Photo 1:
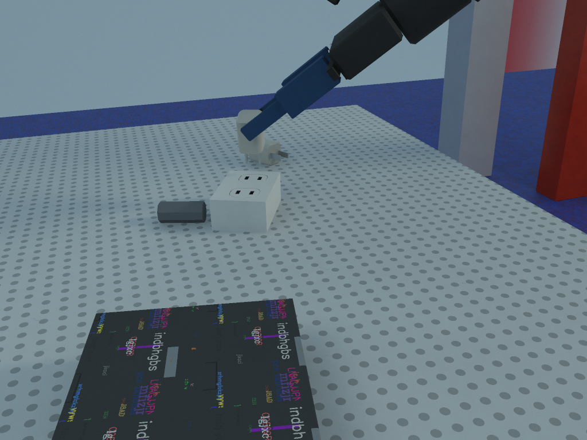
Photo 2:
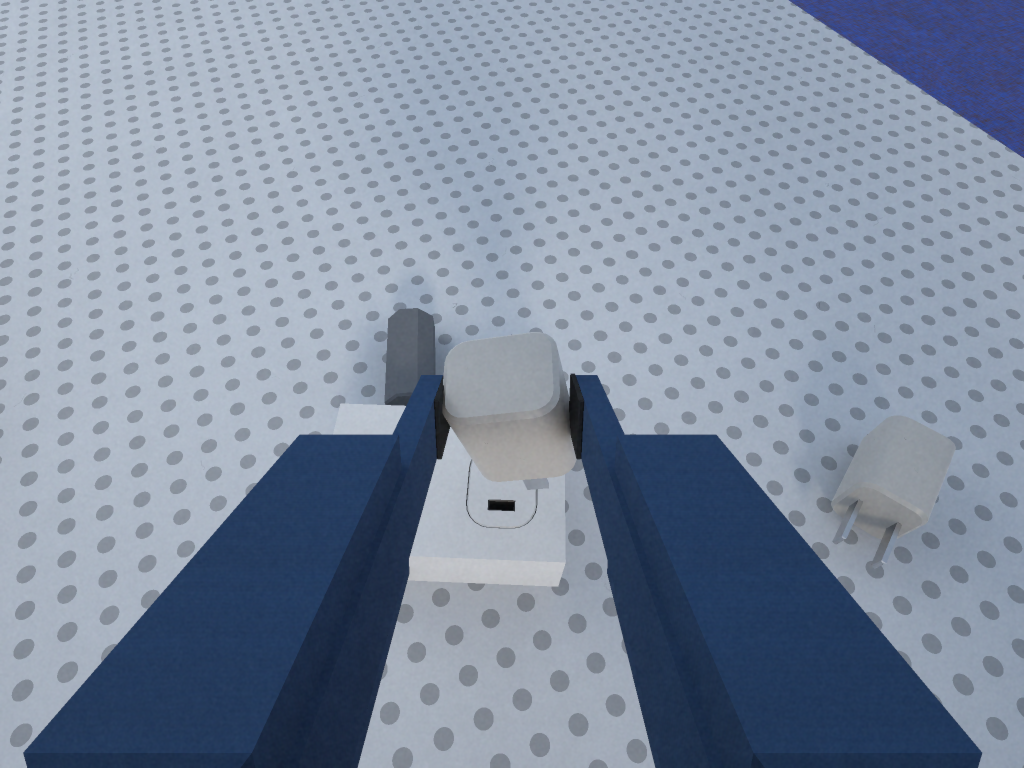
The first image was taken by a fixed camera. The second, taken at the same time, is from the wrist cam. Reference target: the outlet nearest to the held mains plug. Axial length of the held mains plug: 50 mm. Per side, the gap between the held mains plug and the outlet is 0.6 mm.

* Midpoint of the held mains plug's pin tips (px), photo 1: [253, 162]
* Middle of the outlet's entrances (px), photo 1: [253, 178]
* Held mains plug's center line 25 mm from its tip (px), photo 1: [251, 139]
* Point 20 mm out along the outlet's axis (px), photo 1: [252, 158]
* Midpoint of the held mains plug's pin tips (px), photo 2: [537, 466]
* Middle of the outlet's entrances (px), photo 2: [502, 485]
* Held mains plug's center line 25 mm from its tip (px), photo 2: [521, 427]
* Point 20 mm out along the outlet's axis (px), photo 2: [501, 458]
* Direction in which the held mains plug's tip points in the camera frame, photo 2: [0.21, 0.51, 0.83]
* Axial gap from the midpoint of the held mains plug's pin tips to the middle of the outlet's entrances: 12.3 mm
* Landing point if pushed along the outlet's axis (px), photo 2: [536, 483]
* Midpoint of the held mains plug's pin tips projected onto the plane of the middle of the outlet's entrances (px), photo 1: [254, 174]
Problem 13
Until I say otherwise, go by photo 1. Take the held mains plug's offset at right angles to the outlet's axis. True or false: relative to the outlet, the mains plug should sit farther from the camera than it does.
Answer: False
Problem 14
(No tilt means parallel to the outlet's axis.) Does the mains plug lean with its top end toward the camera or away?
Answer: toward
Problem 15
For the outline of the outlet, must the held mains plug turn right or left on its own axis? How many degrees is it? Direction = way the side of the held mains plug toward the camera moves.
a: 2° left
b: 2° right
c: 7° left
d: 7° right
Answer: a
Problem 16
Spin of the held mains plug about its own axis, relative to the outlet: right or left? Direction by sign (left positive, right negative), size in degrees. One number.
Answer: -2
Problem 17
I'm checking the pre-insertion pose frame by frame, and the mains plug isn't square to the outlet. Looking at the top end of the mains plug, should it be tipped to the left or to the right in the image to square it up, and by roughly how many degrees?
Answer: To the right, about 2°
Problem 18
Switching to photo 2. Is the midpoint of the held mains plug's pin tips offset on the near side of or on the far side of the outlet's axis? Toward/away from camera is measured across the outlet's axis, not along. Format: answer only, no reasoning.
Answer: Far side
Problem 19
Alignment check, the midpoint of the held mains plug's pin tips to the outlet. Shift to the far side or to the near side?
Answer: Near side
